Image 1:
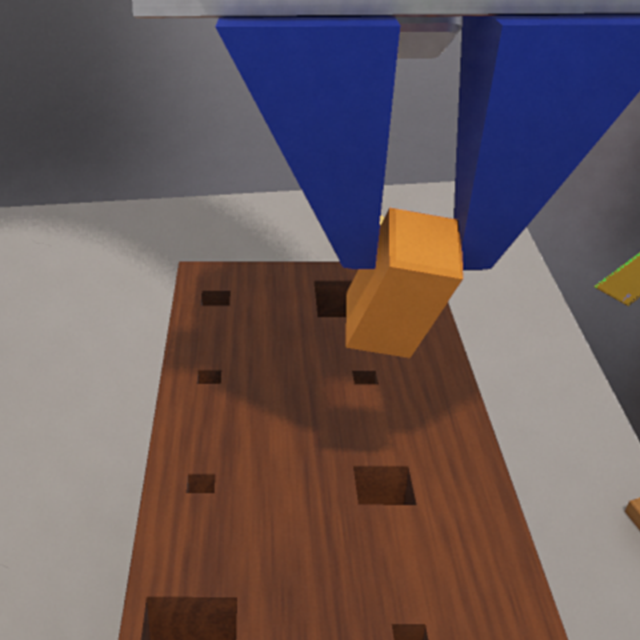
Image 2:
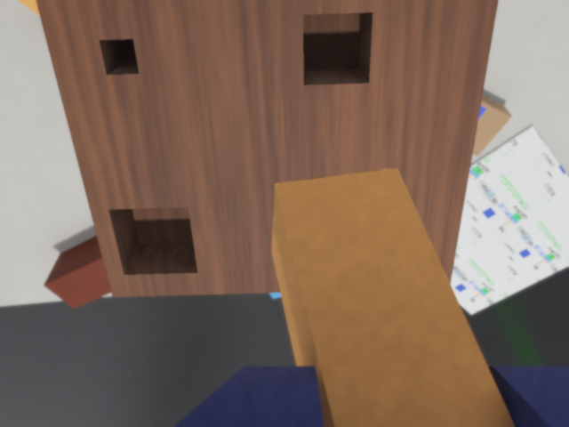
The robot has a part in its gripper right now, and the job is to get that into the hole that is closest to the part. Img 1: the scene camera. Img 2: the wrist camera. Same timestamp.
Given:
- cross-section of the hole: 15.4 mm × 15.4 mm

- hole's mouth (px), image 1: (384, 485)
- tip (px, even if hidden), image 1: (376, 327)
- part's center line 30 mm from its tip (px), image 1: (419, 252)
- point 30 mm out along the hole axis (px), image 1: (392, 395)
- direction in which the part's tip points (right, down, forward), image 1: [-0.15, 0.54, 0.83]
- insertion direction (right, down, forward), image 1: [0.02, 0.87, 0.50]
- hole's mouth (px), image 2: (337, 50)
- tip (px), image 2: (327, 207)
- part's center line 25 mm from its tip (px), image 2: (390, 404)
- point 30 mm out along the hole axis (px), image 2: (354, 79)
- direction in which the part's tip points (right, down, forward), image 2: [-0.20, -0.80, 0.57]
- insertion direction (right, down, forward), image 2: [0.00, -0.47, 0.88]
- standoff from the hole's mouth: 57.3 mm
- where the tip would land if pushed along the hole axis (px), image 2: (307, 96)
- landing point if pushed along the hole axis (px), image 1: (362, 511)

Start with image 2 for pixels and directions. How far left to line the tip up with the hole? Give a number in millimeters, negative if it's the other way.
-6.5

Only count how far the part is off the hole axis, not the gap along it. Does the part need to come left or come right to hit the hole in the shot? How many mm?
Right, 6.5 mm

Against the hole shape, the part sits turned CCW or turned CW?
CW

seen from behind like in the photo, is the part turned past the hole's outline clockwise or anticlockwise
clockwise

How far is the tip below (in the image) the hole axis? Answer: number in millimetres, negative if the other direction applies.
+10.5

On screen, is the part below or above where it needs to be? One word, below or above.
below

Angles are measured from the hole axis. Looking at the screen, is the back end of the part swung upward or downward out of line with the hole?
downward

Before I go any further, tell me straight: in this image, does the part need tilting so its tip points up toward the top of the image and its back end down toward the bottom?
No
